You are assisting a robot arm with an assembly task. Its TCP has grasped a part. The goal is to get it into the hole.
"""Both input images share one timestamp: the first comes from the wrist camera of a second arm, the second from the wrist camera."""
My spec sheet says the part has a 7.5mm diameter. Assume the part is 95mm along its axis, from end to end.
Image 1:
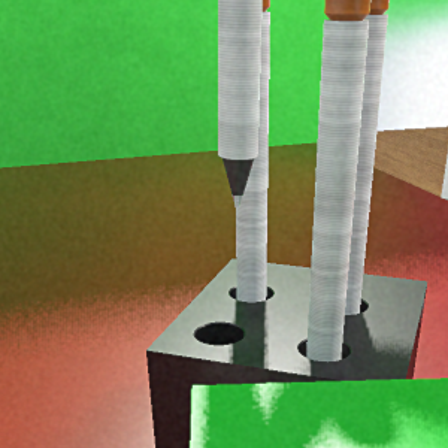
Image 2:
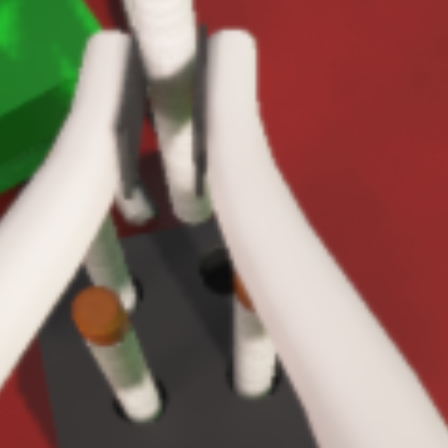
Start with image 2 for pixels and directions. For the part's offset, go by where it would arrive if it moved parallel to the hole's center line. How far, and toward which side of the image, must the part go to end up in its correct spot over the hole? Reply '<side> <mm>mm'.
right 5.2mm
